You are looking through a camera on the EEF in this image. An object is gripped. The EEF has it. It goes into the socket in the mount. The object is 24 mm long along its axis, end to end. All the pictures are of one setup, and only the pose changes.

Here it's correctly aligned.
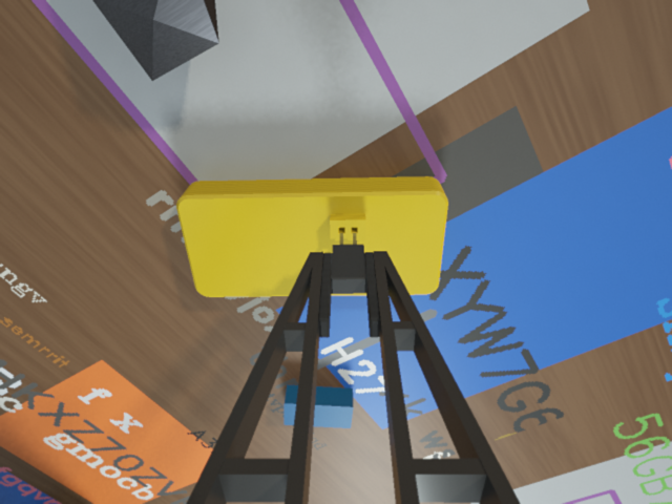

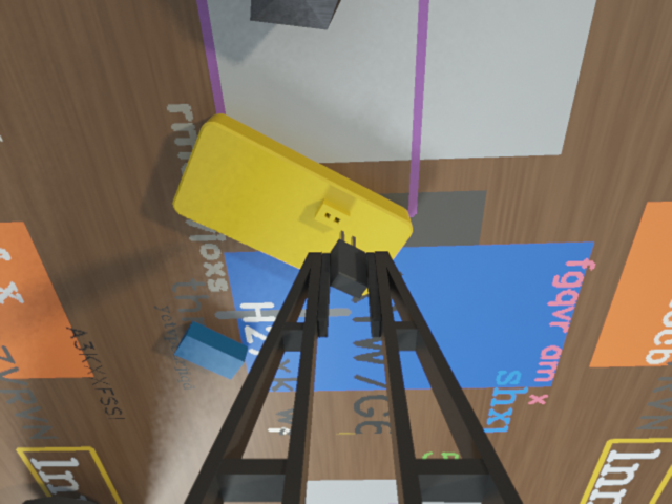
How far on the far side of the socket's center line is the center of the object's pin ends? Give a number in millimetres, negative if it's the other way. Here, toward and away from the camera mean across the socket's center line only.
-6.8
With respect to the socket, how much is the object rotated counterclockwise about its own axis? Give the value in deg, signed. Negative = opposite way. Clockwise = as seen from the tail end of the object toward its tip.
-1
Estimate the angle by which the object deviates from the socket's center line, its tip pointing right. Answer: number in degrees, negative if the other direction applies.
0
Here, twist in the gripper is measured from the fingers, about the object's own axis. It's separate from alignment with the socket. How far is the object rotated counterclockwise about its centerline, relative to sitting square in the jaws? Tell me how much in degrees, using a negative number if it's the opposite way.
-31
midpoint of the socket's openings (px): (332, 218)

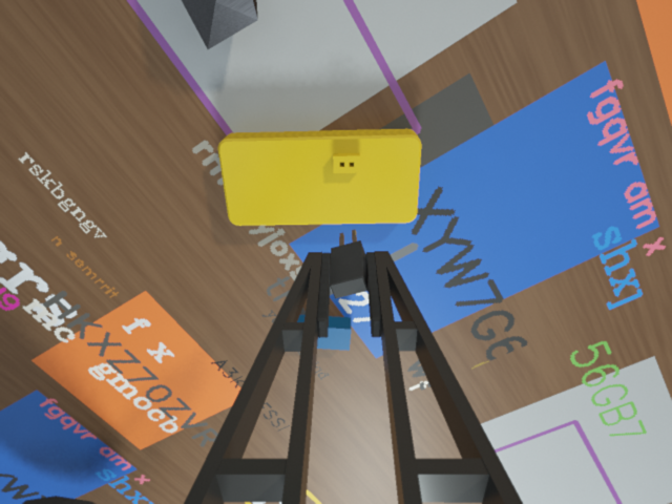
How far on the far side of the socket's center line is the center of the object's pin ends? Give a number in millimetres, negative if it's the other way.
+4.1
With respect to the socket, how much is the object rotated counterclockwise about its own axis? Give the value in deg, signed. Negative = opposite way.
+16
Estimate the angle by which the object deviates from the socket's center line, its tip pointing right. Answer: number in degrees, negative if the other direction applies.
0
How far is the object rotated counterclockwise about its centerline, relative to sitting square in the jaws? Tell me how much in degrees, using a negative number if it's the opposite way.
+16
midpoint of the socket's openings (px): (346, 164)
